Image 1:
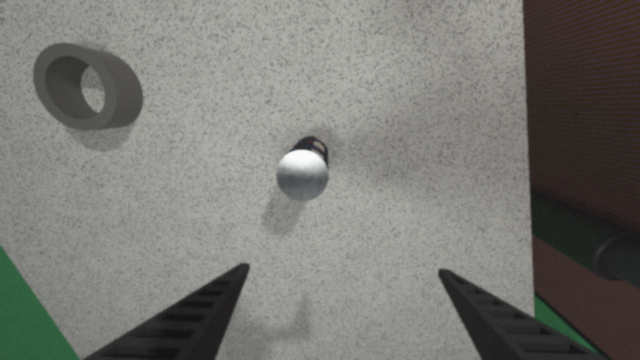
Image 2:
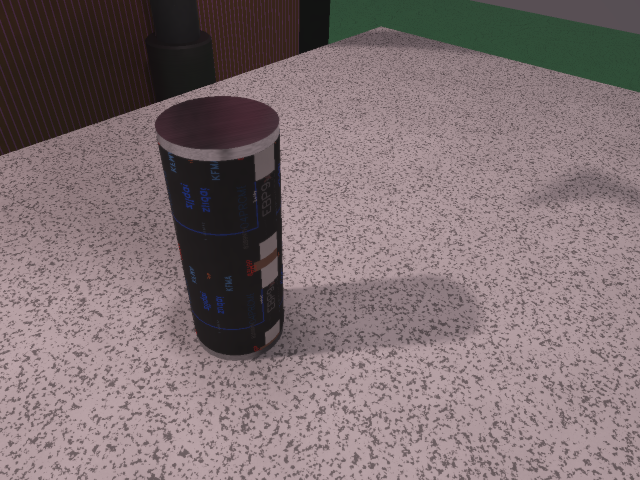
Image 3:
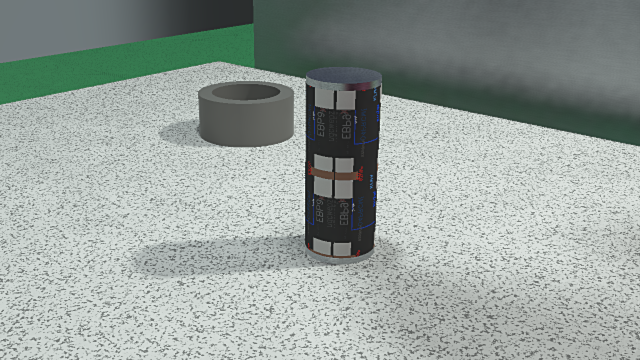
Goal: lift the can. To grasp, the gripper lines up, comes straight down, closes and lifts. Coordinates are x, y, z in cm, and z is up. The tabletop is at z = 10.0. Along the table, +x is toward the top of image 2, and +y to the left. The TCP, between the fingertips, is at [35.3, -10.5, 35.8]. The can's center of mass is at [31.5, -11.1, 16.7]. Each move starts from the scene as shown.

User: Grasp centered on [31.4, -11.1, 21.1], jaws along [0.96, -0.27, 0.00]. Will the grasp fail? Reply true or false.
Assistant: false

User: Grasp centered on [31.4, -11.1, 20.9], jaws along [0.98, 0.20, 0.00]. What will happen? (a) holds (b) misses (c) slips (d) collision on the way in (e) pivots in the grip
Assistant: a

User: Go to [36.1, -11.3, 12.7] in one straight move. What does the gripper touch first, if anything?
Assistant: The can
